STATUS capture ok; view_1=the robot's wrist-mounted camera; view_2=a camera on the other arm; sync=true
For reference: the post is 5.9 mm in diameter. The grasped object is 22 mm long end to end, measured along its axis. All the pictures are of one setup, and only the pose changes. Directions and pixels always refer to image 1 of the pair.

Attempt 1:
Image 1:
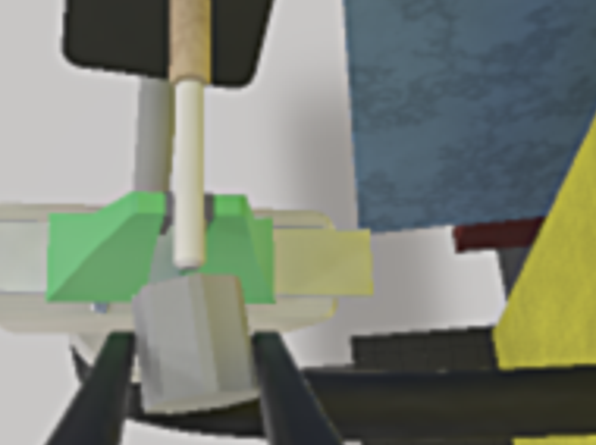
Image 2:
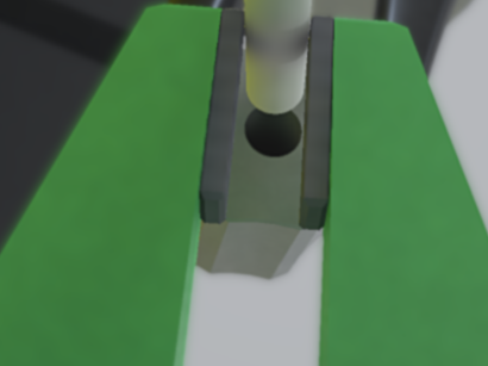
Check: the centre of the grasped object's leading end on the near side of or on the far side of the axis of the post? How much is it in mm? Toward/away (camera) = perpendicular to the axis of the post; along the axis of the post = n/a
2.6 mm to the far side
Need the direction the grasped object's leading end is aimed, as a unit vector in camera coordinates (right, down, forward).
[-0.14, -0.93, 0.34]

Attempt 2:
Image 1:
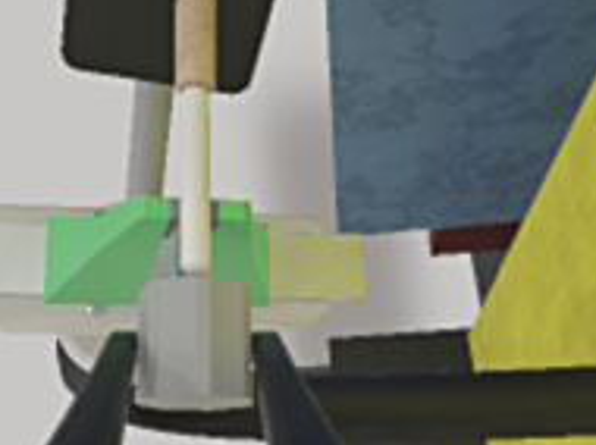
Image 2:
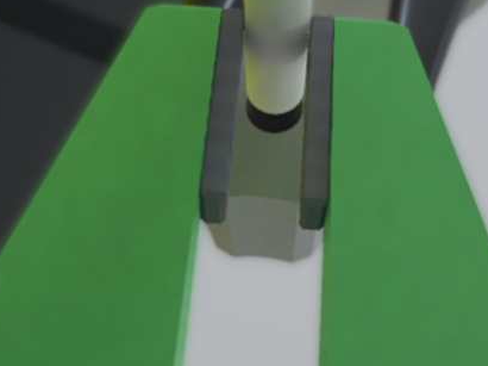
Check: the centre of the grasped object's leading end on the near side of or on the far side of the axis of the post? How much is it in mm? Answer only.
0.0 mm
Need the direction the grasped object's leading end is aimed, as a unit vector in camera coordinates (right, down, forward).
[0.00, -0.94, 0.34]

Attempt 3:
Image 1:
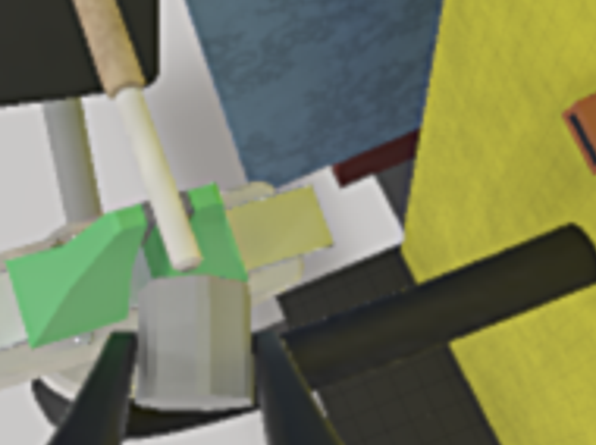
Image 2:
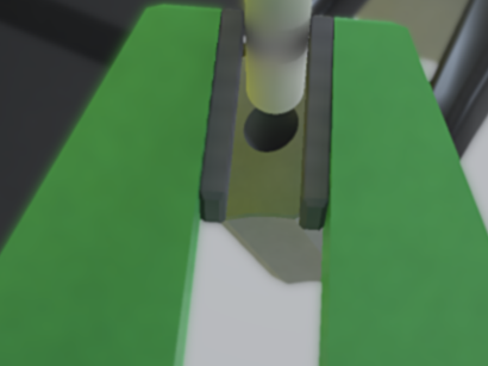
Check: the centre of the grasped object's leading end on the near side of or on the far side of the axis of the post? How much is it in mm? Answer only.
2.0 mm to the far side
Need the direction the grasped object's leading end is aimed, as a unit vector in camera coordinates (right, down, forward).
[0.00, -0.94, 0.34]
